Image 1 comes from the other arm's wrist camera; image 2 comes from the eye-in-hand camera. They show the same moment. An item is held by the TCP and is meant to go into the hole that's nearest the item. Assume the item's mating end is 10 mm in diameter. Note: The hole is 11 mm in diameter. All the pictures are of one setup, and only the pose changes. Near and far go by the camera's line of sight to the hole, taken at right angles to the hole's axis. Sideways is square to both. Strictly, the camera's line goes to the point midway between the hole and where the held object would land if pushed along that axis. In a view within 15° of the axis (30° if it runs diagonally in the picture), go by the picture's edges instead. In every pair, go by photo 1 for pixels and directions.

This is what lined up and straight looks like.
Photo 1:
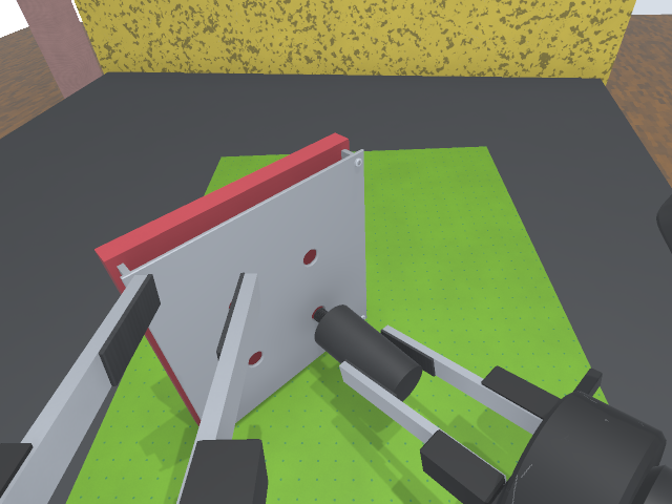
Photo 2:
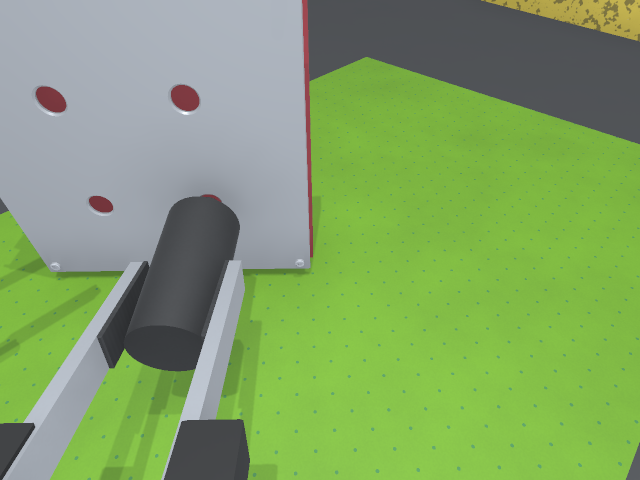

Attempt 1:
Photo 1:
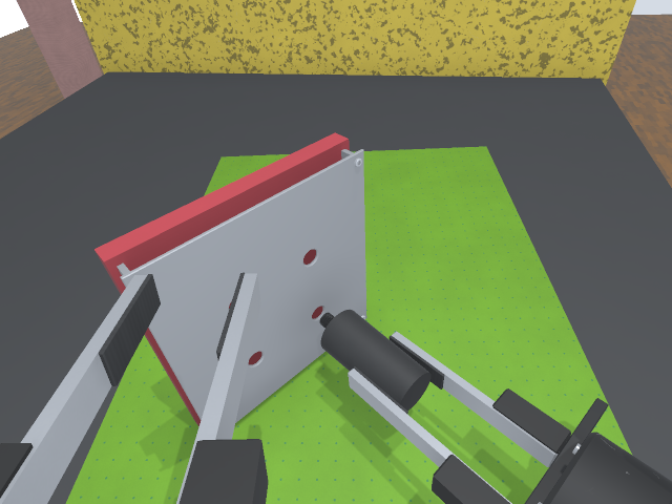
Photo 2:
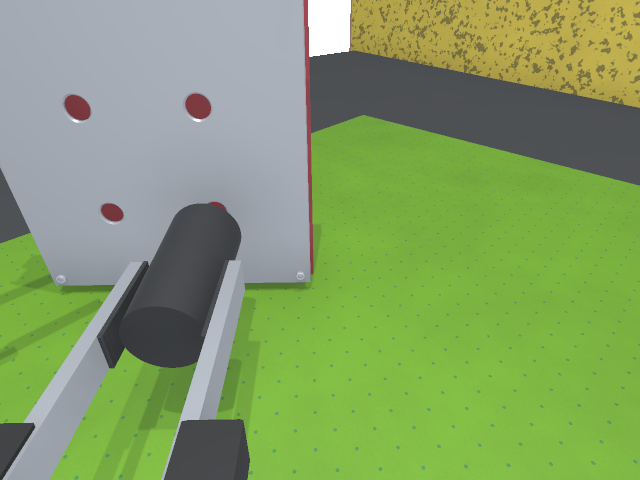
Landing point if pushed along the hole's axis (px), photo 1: (318, 313)
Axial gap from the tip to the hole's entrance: 6.4 mm

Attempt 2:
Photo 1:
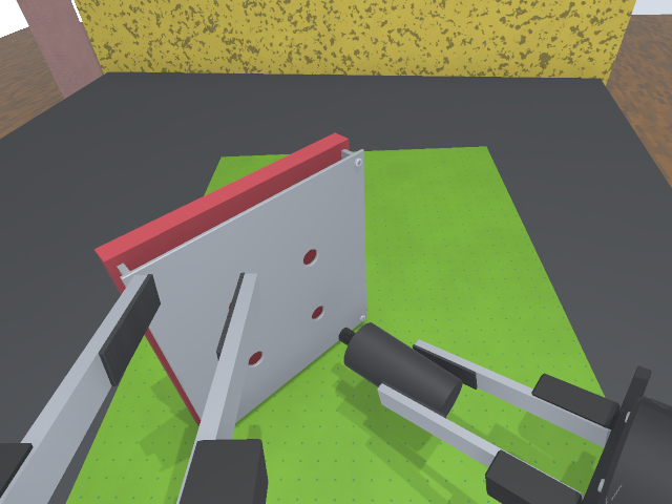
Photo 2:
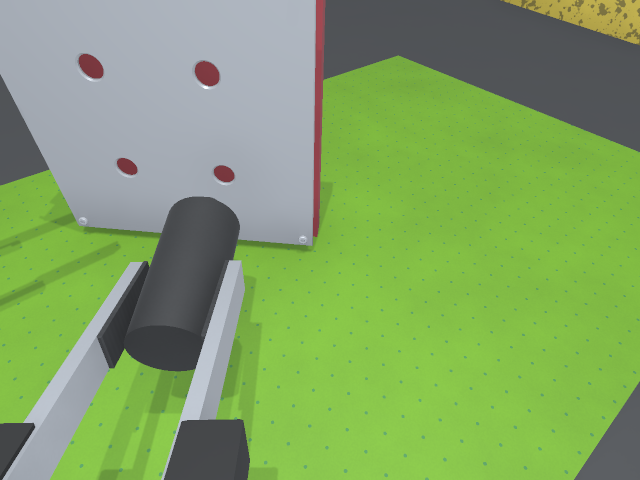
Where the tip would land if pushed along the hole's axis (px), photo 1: (318, 313)
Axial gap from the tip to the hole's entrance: 24.0 mm

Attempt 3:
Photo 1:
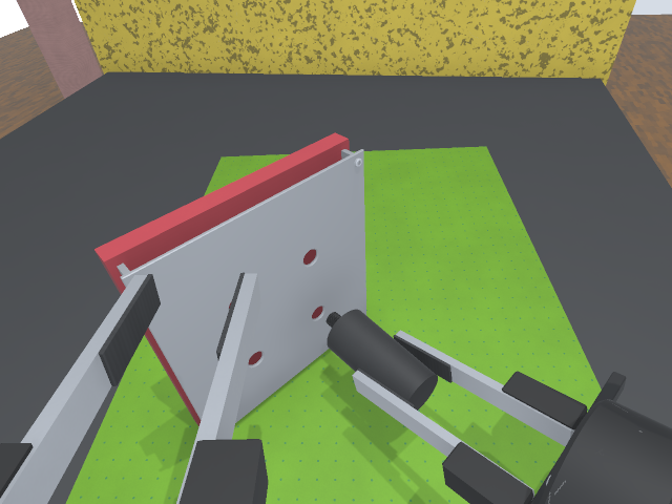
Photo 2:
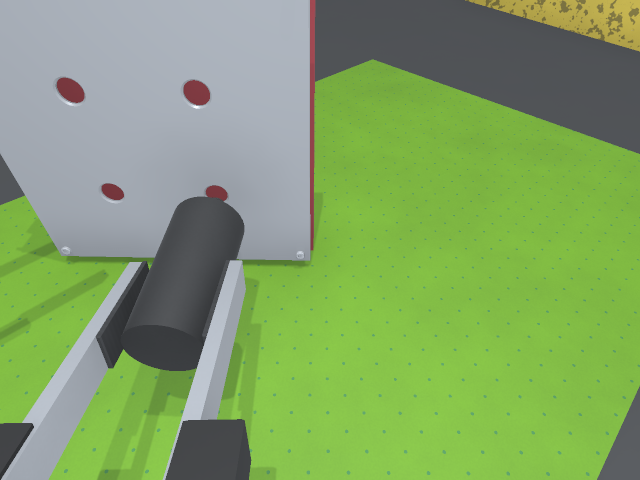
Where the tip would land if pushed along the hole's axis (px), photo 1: (321, 309)
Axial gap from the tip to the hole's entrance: 10.5 mm

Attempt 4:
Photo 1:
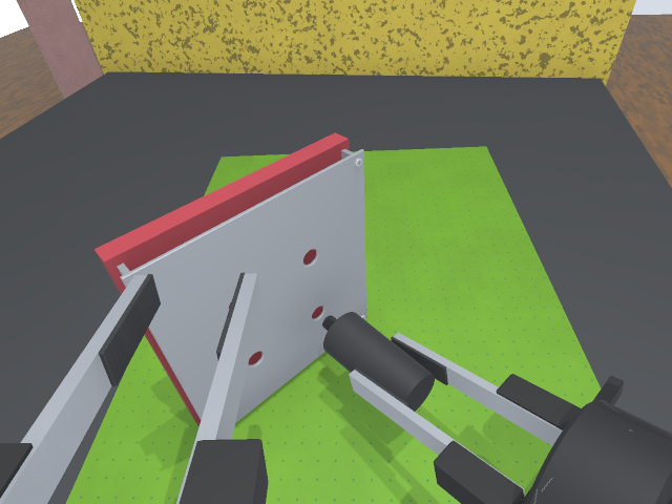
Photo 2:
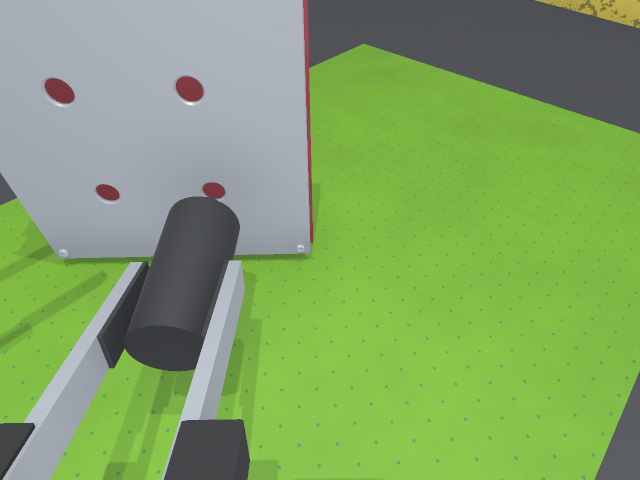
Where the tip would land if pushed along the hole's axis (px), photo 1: (318, 313)
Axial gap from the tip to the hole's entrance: 9.4 mm
